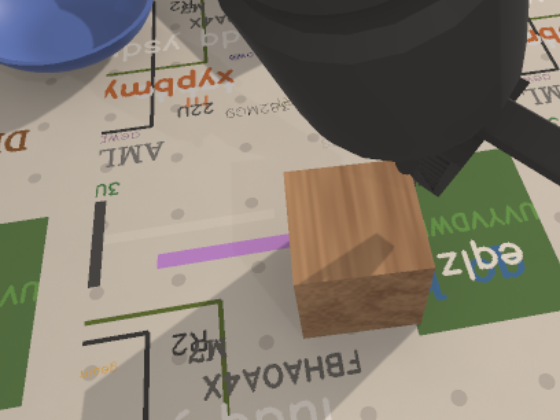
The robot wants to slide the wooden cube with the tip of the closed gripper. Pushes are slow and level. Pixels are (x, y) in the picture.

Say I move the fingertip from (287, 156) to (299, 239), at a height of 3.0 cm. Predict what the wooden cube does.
It slides, and turns counterclockwise by about 40° (seen from above).
